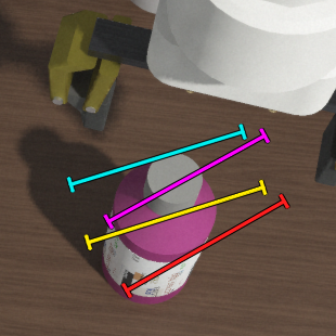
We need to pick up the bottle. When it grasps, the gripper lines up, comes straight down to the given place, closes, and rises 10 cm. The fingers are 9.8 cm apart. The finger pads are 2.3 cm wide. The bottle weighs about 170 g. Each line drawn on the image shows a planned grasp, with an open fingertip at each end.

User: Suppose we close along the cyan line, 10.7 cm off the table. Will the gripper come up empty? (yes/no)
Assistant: yes
